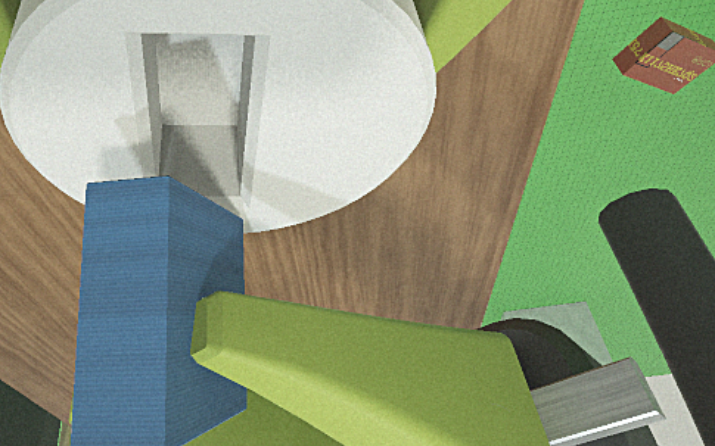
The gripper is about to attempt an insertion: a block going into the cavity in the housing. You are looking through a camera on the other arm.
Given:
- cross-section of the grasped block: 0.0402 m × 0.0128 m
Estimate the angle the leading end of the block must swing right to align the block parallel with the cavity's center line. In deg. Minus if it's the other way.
1
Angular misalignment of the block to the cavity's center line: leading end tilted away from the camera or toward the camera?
toward
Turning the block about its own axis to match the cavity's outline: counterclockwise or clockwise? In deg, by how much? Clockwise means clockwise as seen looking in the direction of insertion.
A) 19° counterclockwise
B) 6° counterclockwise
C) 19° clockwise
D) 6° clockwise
C
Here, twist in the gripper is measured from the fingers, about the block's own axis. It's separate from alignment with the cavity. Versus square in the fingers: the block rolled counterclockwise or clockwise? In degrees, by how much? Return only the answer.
23° clockwise
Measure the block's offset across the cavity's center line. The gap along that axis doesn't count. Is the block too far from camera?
Yes
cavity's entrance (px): [198, 137]
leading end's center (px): [177, 203]
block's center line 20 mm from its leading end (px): [176, 323]
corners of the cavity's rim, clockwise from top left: [139, 42], [256, 44], [240, 204], [156, 205]
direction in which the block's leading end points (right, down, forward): [-0.04, -0.95, 0.31]
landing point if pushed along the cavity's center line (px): [179, 163]
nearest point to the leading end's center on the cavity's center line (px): [198, 178]
